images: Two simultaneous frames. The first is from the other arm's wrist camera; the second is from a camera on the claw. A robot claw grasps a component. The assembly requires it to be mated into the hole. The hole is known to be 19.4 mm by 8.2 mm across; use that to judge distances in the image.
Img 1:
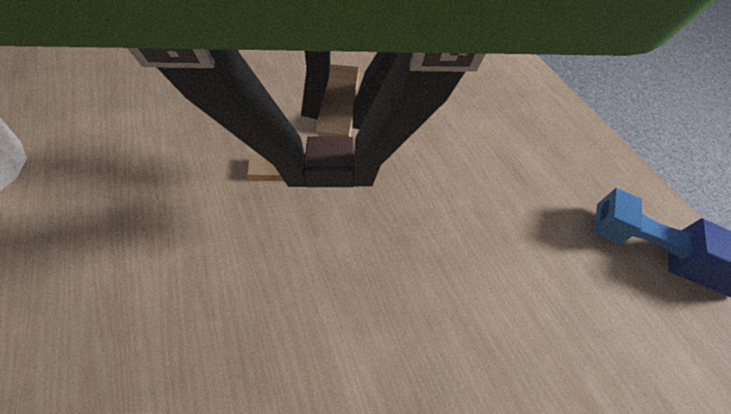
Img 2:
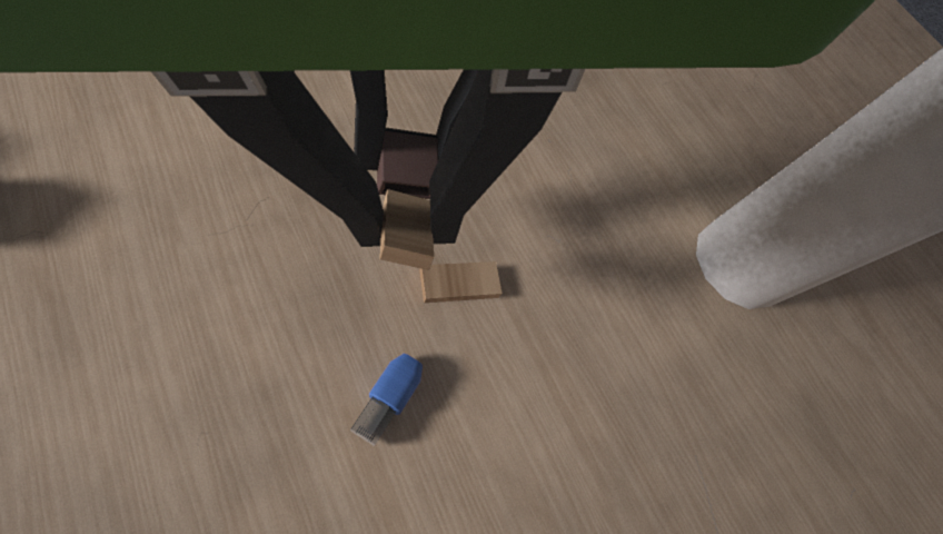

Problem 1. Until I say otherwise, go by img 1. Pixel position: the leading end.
[333, 135]

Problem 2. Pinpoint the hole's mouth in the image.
[330, 145]

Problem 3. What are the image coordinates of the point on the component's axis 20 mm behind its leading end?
[338, 99]

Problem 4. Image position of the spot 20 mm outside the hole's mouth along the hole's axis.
[331, 122]

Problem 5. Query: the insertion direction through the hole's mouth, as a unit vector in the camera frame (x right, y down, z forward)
[0.04, 0.75, -0.66]

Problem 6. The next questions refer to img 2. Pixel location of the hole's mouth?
[408, 190]

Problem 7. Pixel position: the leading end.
[406, 201]

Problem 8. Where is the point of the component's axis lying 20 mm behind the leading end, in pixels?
[407, 228]

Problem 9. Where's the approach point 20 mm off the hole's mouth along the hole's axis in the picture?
[409, 236]

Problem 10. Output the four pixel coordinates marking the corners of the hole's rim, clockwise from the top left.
[386, 183], [434, 188], [428, 197], [382, 192]

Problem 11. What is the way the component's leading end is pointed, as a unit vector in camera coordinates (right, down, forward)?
[-0.11, -0.62, 0.78]

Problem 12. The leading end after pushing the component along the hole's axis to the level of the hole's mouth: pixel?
[406, 188]

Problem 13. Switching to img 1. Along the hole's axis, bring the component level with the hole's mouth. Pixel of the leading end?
[333, 142]

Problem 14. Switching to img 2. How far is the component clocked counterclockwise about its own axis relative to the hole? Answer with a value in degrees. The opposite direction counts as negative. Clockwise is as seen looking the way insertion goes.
-4

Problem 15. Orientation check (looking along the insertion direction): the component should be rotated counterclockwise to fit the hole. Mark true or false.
True

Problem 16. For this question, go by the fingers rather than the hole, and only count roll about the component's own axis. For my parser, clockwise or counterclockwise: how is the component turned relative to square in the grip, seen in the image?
clockwise

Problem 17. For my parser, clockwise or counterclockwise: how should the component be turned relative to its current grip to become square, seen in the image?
counterclockwise

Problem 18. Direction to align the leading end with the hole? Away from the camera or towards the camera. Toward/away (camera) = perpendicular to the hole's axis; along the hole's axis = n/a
away

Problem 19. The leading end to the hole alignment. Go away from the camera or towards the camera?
away

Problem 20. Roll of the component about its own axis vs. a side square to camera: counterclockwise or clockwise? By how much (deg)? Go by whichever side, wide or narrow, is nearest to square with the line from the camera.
16° clockwise

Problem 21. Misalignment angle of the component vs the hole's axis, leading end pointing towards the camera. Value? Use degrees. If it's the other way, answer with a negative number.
-34

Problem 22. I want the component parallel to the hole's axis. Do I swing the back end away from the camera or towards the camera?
away
